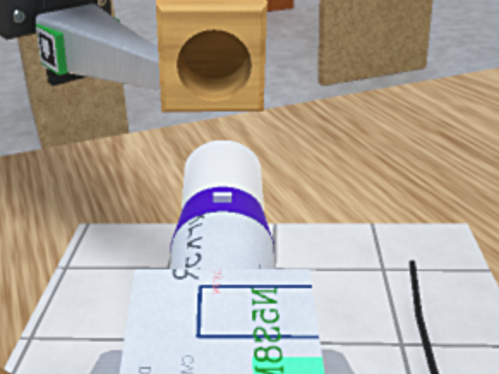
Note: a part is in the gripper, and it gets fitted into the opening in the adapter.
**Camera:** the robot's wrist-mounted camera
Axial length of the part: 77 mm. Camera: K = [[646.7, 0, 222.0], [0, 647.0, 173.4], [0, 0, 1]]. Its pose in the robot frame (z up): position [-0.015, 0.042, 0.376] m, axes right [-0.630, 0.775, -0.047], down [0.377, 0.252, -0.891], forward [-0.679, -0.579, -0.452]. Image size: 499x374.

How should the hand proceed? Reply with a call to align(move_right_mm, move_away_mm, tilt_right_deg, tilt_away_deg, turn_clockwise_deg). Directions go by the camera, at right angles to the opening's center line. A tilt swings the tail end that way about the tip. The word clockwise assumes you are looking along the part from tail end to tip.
align(-2.6, -21.6, 0, -9, 0)

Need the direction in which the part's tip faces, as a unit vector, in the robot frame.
[-0.77, -0.61, 0.20]

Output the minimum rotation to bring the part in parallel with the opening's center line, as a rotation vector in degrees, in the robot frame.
[6, -7, 1]

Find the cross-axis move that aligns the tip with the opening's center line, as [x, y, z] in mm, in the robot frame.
[1.7, -0.3, 21.7]
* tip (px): [222, 169]
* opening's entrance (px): [214, 66]
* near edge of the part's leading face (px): [223, 140]
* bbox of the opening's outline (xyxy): [176, 29, 251, 100]
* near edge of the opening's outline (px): [214, 29]
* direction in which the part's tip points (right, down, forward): [0.00, -0.62, 0.78]
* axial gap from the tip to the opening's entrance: 19.9 mm
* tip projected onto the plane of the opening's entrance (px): [222, 136]
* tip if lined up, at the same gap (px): [213, 94]
